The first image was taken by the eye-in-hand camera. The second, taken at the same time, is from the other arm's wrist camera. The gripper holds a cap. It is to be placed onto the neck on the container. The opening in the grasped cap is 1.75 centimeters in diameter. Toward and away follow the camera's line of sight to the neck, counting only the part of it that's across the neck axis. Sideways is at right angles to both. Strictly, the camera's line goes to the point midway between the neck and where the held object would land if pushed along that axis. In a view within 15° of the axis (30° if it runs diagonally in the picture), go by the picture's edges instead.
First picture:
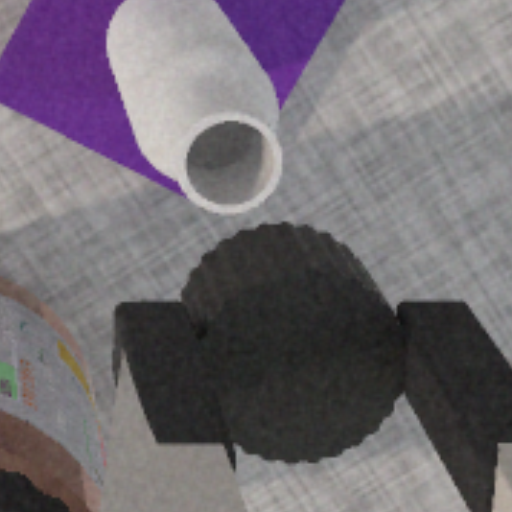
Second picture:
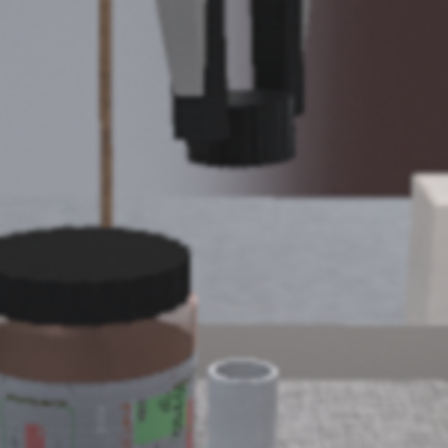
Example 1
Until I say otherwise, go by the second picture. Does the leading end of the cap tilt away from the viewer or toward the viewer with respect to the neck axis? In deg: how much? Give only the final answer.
0 degrees
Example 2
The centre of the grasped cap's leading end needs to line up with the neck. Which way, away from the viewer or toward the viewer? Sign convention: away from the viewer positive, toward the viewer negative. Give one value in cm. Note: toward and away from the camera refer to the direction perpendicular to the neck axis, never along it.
-0.33
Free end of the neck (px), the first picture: (230, 163)
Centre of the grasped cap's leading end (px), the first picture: (276, 315)
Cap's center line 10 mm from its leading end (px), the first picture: (295, 355)
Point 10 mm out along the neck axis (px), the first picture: (241, 186)
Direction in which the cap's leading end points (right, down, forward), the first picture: [-0.03, -0.24, 0.97]
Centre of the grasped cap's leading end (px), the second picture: (240, 157)
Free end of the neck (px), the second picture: (243, 370)
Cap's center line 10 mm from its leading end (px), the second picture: (239, 110)
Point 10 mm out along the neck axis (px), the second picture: (244, 327)
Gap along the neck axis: 4.71 cm
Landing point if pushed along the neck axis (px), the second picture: (236, 365)
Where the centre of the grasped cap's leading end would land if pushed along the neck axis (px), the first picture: (214, 182)
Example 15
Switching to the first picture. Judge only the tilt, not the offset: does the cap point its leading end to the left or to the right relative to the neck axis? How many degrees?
0 degrees
